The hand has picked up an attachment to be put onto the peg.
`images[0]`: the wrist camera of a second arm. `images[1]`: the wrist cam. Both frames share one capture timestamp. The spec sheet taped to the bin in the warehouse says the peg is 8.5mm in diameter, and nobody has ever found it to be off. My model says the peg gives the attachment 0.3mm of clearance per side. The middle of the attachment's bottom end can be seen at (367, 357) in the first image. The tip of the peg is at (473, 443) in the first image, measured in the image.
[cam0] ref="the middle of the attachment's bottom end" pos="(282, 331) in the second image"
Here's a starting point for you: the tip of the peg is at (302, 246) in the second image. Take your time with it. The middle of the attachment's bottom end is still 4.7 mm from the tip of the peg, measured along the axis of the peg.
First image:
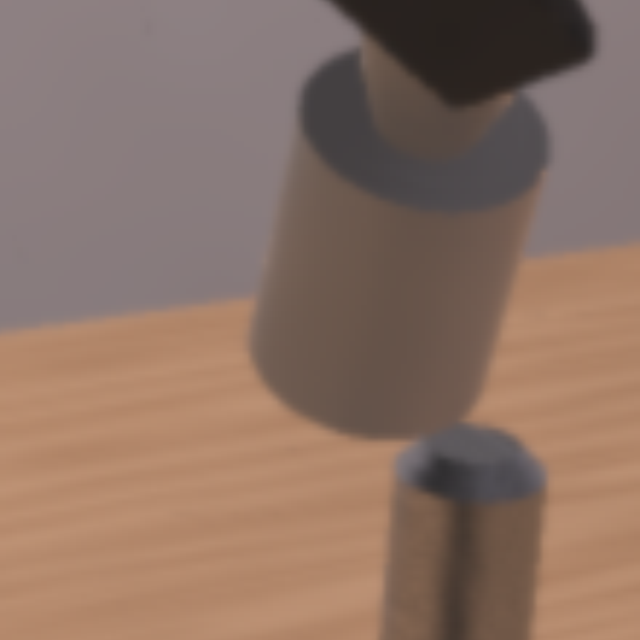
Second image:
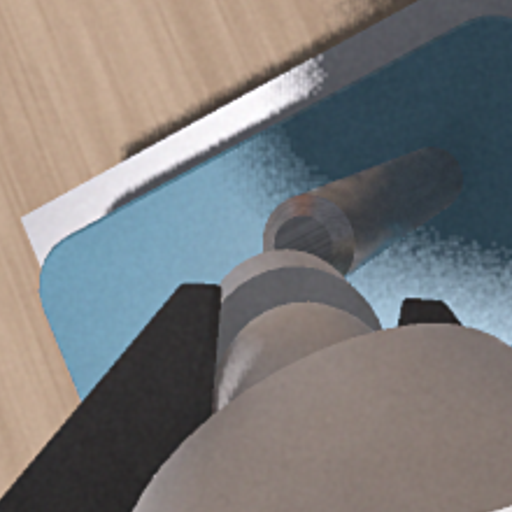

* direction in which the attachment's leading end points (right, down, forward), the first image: [-0.23, 0.72, 0.66]
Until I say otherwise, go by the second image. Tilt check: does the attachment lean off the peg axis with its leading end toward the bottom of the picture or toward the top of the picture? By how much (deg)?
down, 5°
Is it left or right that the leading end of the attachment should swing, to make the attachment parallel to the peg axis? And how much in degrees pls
right, 21°
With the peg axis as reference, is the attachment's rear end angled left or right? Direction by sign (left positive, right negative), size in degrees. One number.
-21
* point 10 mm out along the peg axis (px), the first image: (489, 272)
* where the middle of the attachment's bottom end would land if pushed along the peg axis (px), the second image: (299, 319)
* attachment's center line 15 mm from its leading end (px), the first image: (420, 146)
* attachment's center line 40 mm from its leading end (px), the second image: (321, 449)
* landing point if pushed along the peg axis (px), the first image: (360, 437)
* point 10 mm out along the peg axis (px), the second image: (265, 266)
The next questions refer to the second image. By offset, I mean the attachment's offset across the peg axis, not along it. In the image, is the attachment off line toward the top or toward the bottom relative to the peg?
Toward the bottom
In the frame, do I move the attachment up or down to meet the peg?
up
